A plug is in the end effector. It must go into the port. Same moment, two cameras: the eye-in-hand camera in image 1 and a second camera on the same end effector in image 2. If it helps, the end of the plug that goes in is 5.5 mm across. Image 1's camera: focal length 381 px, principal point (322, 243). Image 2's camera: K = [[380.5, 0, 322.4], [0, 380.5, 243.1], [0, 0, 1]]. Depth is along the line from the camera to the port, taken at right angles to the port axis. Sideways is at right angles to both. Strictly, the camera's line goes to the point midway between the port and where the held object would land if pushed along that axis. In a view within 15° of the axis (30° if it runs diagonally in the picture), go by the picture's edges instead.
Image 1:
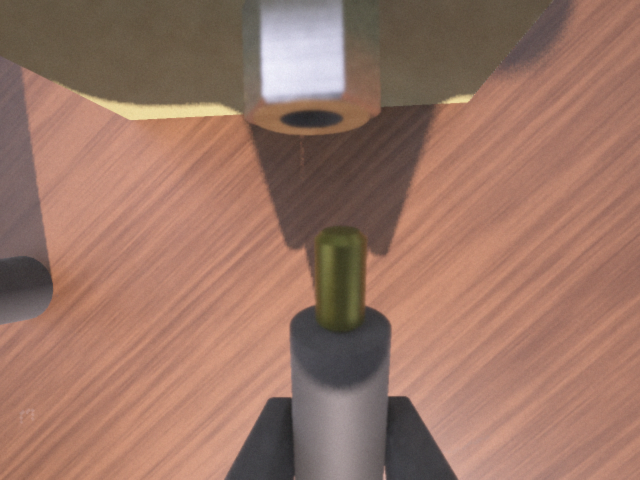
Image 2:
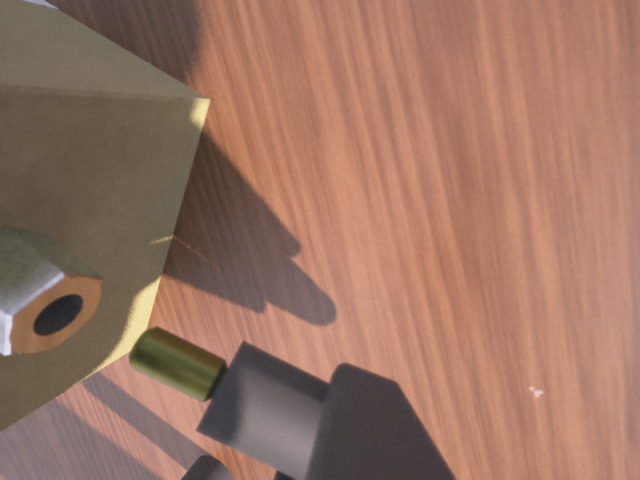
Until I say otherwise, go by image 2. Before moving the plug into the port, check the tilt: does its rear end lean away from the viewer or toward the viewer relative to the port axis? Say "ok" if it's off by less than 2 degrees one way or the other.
away

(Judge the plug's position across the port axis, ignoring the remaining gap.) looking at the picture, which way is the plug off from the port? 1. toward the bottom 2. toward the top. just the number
2

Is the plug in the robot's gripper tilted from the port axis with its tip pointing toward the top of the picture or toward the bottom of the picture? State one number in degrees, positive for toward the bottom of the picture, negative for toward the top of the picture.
12

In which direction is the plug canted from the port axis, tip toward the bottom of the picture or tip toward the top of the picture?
down
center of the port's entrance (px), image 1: (311, 119)
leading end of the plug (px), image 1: (340, 230)
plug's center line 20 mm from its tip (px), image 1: (339, 391)
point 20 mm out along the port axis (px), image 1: (316, 321)
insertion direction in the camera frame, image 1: [-0.02, -1.00, -0.03]
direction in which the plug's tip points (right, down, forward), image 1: [-0.01, -0.95, -0.31]
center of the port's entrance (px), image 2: (59, 314)
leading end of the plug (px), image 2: (138, 343)
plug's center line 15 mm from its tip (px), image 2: (249, 397)
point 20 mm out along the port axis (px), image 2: (176, 413)
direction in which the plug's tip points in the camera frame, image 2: [-0.89, -0.46, -0.06]
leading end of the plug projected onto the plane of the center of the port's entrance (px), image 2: (76, 293)
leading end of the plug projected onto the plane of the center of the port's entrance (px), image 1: (338, 123)

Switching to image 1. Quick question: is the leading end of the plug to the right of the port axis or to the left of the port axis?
right

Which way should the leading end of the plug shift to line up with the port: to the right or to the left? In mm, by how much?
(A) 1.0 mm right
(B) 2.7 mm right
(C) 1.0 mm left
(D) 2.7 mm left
D
